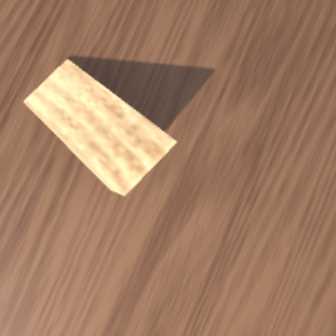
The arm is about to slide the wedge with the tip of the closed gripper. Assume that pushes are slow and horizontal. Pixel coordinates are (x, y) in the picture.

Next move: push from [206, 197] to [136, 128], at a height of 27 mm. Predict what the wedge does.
It slides, and turns counterclockwise by about 20° (seen from above).
